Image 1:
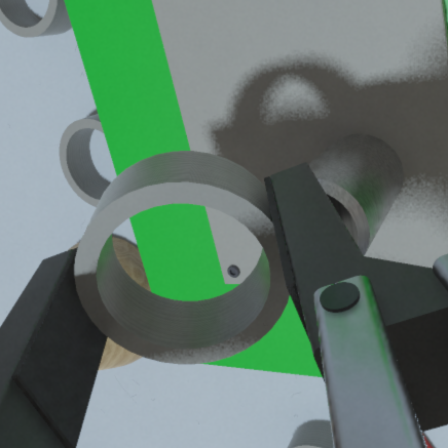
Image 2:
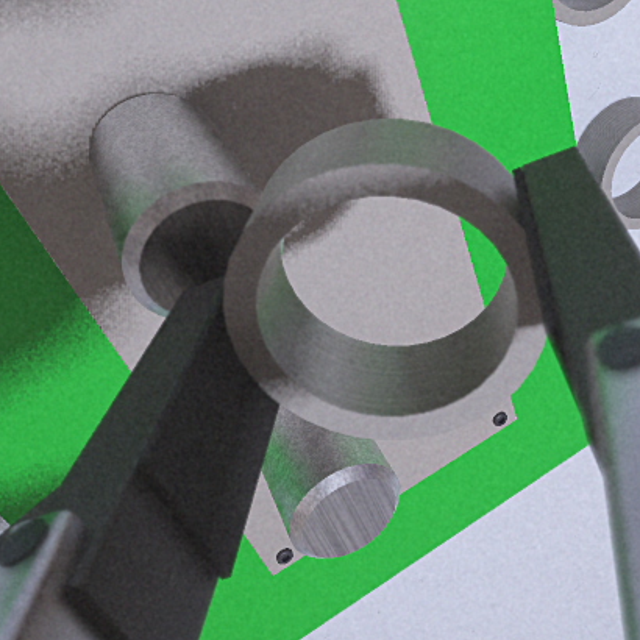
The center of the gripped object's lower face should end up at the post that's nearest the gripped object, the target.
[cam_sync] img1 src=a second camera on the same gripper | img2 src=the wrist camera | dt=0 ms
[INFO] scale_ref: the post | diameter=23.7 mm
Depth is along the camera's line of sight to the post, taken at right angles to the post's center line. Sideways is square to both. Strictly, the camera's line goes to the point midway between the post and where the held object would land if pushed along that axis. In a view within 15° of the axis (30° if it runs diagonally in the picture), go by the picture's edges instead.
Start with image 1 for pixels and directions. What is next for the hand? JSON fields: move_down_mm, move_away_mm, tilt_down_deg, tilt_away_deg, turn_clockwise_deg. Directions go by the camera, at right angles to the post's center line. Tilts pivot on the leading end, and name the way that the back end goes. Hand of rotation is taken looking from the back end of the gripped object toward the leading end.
{"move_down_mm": 17.6, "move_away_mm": -16.3, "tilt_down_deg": -23, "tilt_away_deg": 16, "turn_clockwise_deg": 0}
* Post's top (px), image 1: [312, 232]
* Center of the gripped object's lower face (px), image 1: [187, 239]
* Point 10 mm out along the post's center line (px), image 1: [296, 251]
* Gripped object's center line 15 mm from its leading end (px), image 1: [183, 277]
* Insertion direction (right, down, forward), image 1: [0.47, -0.33, 0.82]
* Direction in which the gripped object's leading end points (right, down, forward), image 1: [0.00, -0.42, 0.91]
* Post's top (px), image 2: [209, 260]
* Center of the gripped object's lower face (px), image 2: [394, 252]
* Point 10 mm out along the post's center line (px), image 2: [227, 294]
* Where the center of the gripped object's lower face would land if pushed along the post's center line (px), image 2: [359, 213]
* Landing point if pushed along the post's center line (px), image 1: [216, 217]
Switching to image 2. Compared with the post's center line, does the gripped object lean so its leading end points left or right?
Right
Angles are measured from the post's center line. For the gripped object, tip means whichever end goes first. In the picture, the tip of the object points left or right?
right
